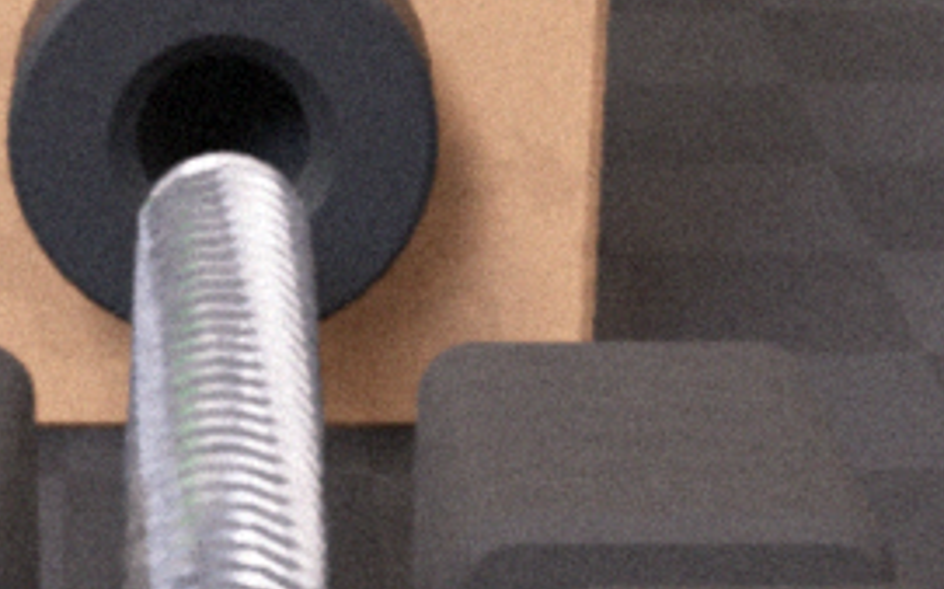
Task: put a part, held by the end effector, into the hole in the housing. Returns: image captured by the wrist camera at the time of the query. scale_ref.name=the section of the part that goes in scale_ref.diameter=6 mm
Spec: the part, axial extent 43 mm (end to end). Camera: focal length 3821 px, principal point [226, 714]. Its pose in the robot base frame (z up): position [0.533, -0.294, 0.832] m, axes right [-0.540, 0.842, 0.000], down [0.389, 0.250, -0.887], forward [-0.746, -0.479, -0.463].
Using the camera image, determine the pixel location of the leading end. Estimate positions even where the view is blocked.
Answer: [224, 233]
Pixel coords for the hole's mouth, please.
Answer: [222, 146]
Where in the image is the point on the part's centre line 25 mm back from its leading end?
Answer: [225, 547]
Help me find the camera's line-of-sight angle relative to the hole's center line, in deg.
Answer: 19 degrees
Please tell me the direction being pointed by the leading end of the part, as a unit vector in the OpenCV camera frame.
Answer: [0.00, -0.46, 0.89]
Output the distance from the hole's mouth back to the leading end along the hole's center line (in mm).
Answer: 9 mm
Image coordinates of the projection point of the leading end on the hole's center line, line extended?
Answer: [222, 232]
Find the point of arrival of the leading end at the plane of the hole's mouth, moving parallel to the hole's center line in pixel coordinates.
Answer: [224, 148]
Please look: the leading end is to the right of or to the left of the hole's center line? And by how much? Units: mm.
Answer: 0 mm
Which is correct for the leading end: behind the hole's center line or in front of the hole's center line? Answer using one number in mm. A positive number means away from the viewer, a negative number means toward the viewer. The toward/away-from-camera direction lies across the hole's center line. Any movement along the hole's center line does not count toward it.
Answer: 0
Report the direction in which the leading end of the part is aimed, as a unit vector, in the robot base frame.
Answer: [-0.84, -0.54, 0.00]
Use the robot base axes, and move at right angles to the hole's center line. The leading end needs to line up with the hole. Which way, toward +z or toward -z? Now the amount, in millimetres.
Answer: 0 mm
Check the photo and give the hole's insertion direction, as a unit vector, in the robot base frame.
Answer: [-0.84, -0.54, 0.00]
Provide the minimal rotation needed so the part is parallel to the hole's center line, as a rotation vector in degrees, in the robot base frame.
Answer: [0, 0, 0]
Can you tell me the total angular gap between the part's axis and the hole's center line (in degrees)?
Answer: 0 degrees
